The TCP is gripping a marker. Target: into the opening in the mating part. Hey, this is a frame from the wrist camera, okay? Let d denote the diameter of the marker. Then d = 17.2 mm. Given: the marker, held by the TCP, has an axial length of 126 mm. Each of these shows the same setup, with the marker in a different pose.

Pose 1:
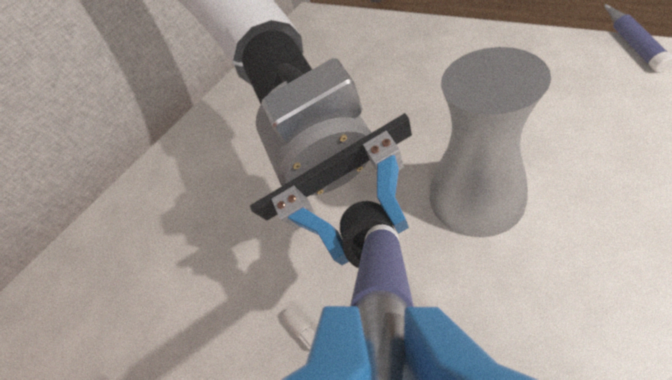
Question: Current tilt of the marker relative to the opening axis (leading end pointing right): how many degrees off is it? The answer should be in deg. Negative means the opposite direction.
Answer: 5
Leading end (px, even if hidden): (381, 240)
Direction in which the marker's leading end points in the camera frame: [0.14, -0.08, 0.99]

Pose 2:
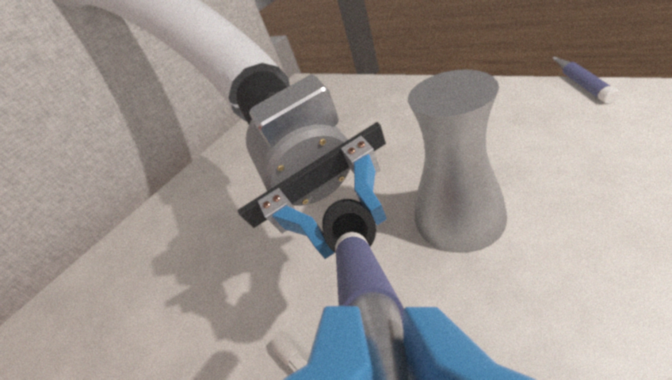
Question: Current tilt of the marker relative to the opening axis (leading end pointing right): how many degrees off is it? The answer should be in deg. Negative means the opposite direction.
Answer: 0
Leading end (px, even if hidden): (351, 248)
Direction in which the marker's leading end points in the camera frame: [-0.01, -0.03, 1.00]

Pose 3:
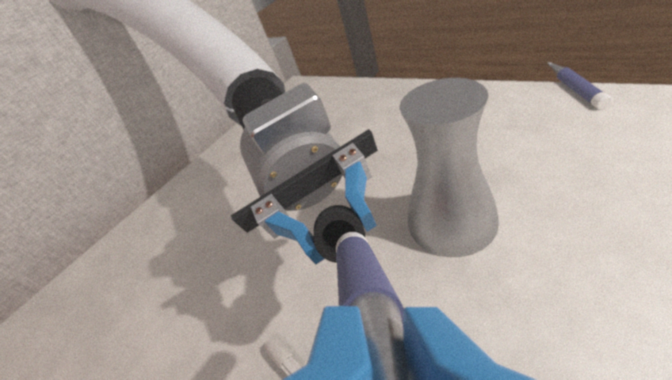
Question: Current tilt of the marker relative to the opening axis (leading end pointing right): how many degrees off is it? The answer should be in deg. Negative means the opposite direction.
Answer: 0
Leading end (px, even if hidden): (352, 248)
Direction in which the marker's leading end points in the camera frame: [-0.01, -0.03, 1.00]

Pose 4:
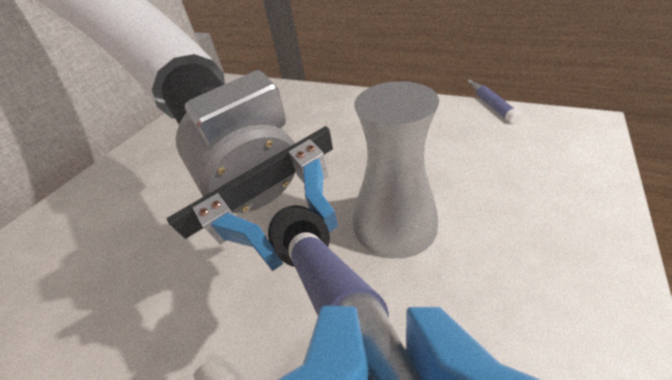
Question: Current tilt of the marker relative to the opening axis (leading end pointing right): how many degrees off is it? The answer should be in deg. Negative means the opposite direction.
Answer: 0
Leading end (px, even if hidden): (305, 249)
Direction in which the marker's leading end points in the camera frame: [-0.25, -0.04, 0.97]

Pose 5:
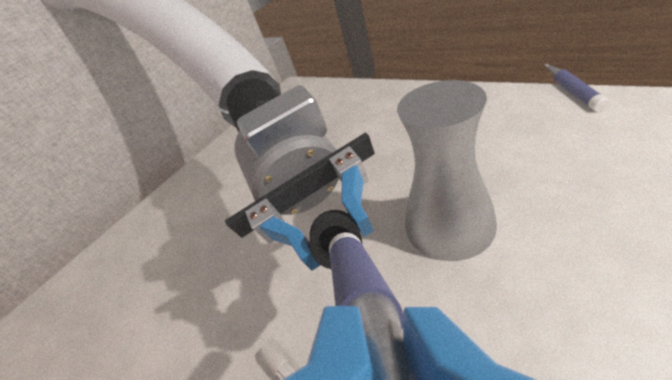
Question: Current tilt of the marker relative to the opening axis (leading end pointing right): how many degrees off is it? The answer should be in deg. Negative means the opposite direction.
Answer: -1
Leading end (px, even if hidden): (345, 248)
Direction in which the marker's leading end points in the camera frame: [-0.04, -0.03, 1.00]
